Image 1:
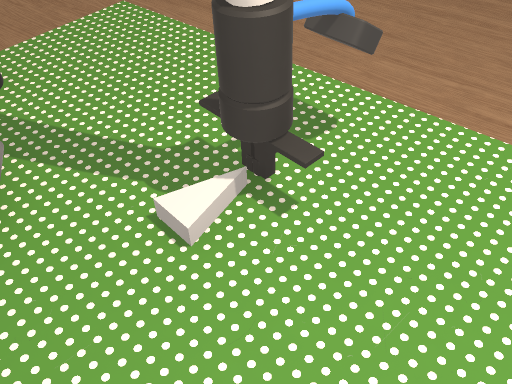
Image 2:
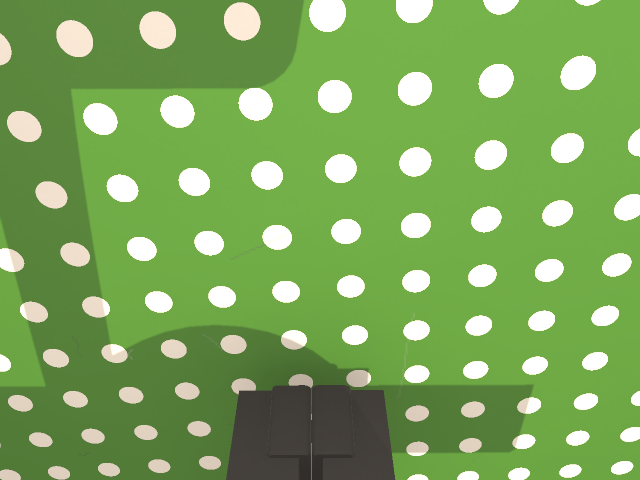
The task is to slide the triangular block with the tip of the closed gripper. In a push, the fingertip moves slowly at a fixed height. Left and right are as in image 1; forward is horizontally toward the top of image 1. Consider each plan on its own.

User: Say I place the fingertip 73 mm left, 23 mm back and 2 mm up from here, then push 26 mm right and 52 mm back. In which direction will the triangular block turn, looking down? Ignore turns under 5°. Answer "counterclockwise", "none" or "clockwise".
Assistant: counterclockwise

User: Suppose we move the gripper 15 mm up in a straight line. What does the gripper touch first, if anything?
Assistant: Nothing

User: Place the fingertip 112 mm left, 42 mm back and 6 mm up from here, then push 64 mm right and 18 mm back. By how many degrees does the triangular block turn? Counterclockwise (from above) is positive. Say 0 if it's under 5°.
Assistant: 58

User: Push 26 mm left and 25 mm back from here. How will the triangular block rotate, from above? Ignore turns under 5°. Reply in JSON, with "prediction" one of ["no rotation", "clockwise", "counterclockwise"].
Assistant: {"prediction": "no rotation"}

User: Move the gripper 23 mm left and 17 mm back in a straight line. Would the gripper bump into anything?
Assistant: Yes

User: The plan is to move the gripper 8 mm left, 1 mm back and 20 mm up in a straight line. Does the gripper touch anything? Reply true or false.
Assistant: false

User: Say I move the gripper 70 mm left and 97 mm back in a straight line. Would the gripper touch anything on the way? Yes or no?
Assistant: Yes

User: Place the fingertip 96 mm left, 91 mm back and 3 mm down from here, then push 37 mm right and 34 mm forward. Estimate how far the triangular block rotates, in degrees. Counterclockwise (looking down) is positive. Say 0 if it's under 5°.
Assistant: 0

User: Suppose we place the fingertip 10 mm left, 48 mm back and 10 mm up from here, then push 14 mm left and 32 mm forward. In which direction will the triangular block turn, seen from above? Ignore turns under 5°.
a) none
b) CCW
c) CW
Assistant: b

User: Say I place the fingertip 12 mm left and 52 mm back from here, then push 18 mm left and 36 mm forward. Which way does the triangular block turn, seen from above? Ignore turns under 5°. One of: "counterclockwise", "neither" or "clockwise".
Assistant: counterclockwise

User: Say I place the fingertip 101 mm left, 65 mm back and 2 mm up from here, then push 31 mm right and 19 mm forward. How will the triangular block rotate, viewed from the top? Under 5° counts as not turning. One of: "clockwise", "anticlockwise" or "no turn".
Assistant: clockwise

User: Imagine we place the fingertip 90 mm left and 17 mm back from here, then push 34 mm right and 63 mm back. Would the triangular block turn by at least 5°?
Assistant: Yes.

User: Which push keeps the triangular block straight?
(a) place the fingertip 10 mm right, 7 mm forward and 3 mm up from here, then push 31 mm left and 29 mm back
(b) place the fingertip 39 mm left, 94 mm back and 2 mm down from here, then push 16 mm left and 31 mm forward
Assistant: (a)
